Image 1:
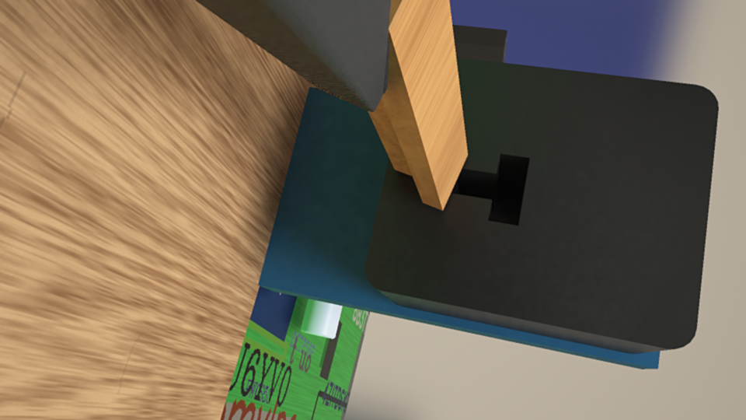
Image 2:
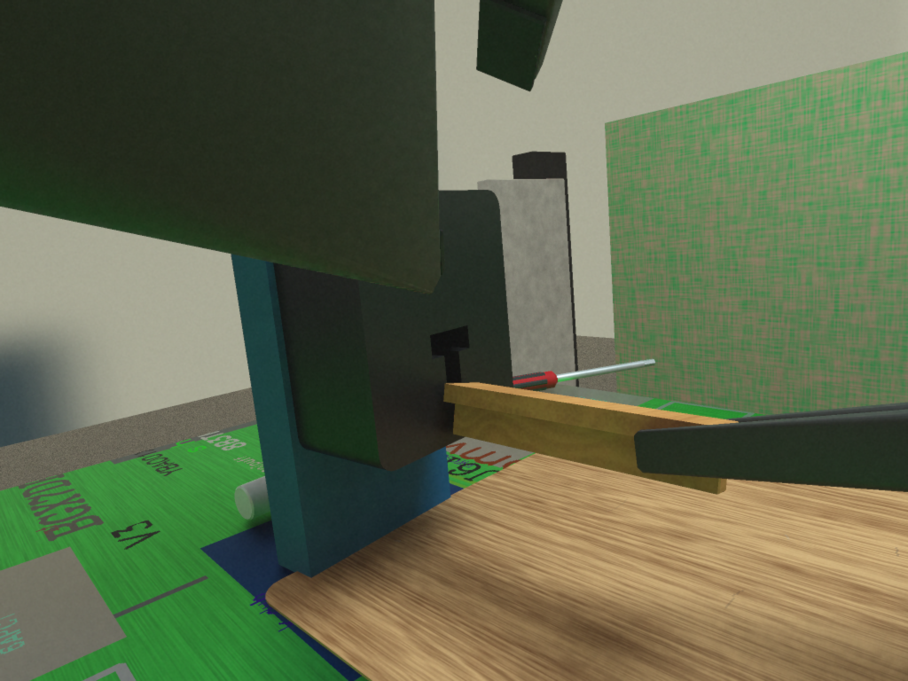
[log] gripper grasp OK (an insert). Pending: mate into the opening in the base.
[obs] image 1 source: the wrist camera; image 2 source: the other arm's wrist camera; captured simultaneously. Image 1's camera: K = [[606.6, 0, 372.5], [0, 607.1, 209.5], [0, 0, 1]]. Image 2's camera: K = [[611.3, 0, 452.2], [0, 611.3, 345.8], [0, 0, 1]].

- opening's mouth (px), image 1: [488, 185]
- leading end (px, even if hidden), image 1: [426, 172]
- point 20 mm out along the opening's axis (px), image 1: [489, 162]
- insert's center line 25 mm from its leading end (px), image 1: [415, 137]
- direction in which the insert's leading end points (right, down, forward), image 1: [0.19, 0.28, 0.94]
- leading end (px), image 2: [459, 408]
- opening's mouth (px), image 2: [452, 358]
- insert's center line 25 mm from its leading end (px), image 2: [517, 419]
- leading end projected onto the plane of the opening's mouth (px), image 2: [455, 407]
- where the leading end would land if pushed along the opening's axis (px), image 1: [427, 173]
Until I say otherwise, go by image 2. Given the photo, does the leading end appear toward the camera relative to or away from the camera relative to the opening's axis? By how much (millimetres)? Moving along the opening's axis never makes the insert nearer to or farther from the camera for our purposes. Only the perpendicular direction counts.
4.8 mm away
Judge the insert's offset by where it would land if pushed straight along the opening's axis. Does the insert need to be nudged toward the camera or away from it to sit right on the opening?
Toward it
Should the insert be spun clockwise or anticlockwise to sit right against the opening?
anticlockwise
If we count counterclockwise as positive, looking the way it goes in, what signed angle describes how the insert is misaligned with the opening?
-13°
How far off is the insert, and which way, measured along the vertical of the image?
16.9 mm toward the bottom
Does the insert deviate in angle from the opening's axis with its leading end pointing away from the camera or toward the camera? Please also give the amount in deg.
1° away
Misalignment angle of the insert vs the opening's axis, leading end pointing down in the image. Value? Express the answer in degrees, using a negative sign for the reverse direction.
-2
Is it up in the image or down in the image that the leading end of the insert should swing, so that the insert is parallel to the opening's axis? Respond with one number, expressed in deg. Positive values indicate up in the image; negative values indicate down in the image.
-2
